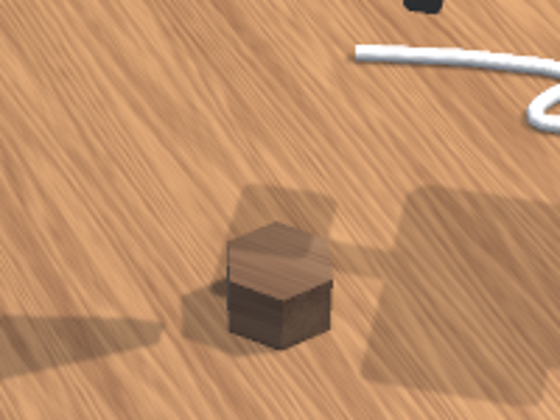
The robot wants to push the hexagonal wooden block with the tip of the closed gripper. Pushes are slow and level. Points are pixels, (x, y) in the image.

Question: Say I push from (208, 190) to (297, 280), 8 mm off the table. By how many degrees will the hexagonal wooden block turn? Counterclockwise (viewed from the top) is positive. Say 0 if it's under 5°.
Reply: -37
